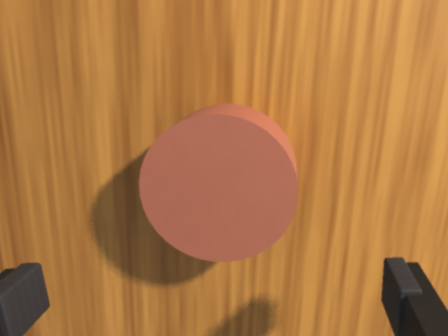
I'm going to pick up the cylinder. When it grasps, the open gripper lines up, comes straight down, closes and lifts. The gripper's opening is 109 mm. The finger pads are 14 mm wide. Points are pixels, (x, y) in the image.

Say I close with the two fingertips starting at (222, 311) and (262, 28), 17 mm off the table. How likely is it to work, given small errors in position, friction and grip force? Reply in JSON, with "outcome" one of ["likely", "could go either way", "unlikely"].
{"outcome": "likely"}
